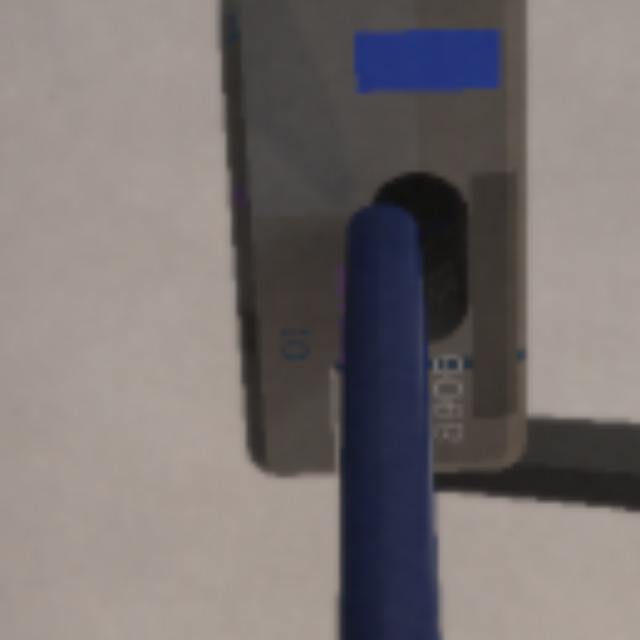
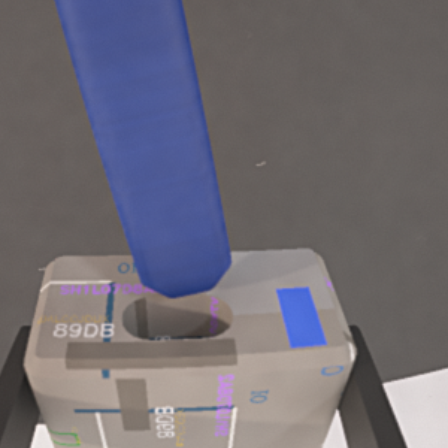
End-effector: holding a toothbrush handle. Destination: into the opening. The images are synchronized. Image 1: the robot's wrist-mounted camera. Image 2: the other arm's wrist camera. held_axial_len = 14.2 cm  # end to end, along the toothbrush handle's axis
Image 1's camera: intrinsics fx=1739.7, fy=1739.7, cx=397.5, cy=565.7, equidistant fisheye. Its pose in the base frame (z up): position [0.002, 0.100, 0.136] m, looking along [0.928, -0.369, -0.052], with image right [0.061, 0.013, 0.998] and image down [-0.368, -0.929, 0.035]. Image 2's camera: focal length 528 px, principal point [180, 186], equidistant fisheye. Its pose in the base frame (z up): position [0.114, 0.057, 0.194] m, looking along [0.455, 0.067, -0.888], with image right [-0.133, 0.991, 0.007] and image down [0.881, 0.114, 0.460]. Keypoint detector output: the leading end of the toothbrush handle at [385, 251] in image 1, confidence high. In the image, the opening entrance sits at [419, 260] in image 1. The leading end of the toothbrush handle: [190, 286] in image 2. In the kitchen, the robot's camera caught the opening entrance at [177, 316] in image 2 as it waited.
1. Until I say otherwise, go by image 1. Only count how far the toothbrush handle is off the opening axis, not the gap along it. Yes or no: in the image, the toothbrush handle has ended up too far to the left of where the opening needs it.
Yes
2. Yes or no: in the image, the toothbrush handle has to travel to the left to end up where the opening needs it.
No
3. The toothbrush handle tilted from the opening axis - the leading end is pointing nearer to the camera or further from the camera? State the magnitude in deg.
nearer, 11 degrees
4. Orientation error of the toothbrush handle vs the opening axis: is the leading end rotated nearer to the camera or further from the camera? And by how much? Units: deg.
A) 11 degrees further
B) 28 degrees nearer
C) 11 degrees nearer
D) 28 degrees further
C
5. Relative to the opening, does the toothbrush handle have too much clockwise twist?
No.
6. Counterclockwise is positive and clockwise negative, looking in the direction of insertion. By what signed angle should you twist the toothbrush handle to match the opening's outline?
-4°
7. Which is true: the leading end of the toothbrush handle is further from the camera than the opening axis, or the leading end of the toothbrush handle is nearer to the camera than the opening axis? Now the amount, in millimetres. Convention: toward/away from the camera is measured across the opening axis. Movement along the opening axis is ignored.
nearer, 2.3 mm
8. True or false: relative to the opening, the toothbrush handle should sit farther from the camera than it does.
True
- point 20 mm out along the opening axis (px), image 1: [425, 336]
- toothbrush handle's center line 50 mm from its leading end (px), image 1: [391, 596]
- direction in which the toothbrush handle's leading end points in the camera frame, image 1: [-0.02, -0.65, 0.76]
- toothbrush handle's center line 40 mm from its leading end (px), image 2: [130, 51]
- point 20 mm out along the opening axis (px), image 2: [175, 216]
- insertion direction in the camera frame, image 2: [0.01, 0.85, 0.53]
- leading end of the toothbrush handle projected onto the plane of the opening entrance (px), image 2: [190, 302]
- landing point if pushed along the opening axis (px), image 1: [384, 239]
